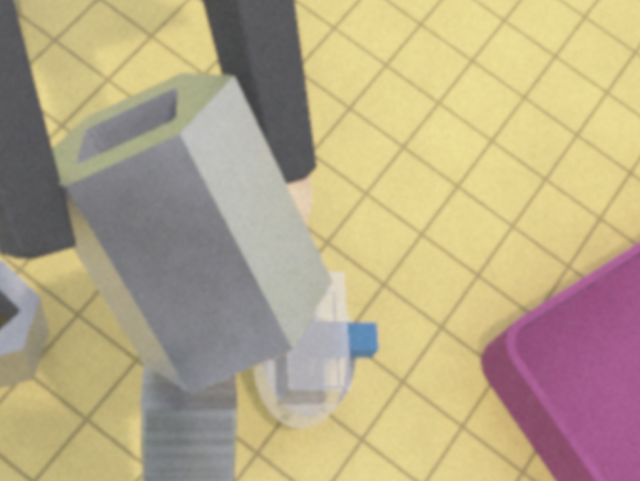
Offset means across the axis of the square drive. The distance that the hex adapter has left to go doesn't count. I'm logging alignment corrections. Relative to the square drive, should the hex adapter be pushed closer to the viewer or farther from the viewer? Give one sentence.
It should be pushed closer to the viewer.

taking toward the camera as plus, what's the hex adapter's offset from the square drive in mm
-2.9 mm

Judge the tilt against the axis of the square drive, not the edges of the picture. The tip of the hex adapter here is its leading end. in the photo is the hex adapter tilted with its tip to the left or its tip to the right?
right

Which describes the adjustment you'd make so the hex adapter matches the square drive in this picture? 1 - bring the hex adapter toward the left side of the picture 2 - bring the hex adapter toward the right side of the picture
1
